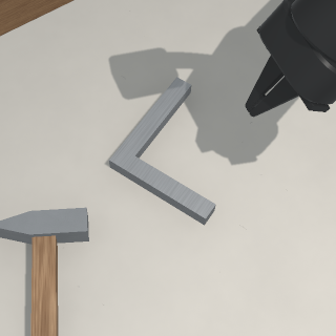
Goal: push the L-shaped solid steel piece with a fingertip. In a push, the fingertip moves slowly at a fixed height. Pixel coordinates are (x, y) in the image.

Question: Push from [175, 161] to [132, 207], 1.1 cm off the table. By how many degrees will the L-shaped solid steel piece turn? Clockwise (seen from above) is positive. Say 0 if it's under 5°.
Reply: 22
